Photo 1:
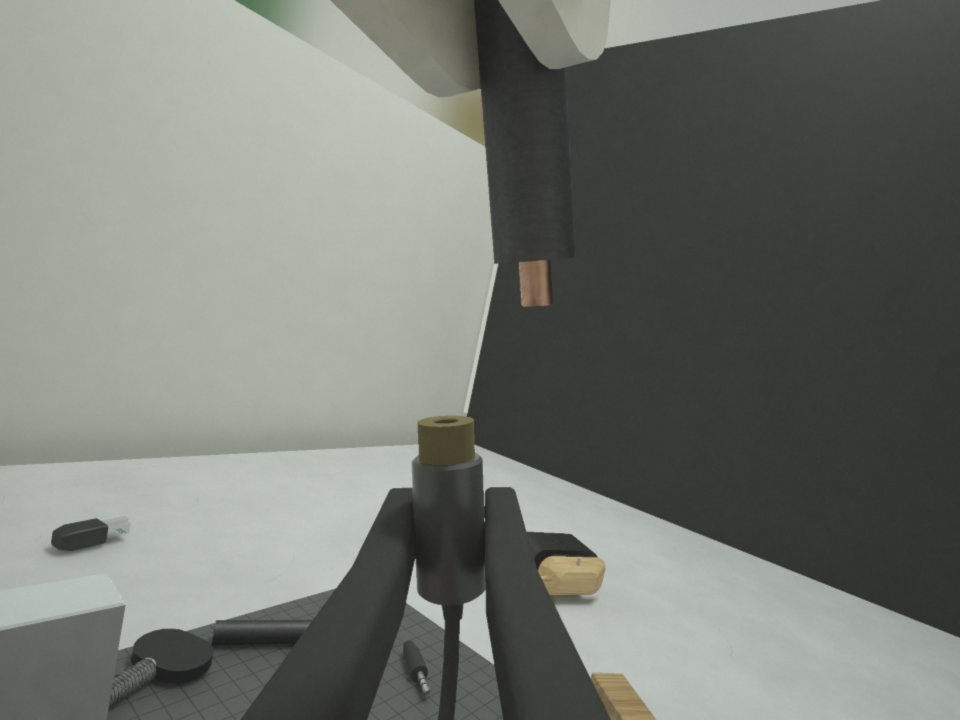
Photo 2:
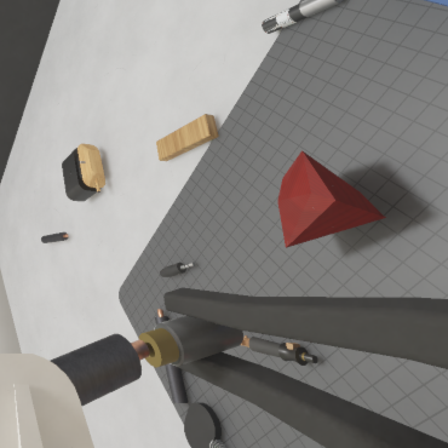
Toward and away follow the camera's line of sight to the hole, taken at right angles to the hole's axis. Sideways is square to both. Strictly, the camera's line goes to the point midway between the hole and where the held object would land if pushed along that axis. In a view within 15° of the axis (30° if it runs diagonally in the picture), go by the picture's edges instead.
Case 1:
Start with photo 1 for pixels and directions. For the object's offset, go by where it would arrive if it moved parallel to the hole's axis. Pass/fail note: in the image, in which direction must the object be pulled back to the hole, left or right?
Left

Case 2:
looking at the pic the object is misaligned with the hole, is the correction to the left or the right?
to the left

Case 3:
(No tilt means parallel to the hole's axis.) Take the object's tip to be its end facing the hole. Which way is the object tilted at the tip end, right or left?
Right

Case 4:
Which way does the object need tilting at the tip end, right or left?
Left

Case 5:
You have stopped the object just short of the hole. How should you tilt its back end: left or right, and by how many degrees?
Right, 3°

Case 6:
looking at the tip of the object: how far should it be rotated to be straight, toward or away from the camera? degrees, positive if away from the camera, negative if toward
-5°

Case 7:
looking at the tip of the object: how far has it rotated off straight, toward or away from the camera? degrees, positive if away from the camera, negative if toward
+5°

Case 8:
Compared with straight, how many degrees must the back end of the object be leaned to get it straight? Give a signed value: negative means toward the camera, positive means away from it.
+5°

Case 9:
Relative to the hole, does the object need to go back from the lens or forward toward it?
Back from the lens, 28 mm.

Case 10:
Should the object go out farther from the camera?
Yes
